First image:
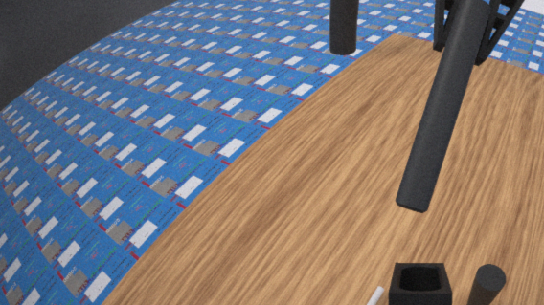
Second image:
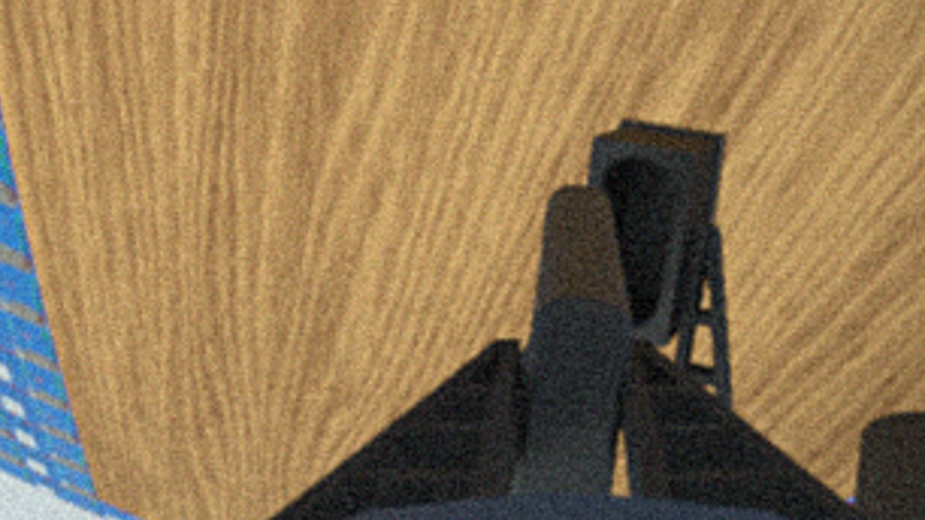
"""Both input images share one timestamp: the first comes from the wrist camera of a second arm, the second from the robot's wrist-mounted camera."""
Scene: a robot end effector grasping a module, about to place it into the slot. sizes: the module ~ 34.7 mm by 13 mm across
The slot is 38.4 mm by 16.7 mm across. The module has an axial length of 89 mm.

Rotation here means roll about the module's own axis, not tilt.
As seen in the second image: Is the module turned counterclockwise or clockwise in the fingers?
Clockwise
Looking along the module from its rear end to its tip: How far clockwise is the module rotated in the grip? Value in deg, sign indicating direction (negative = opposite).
6
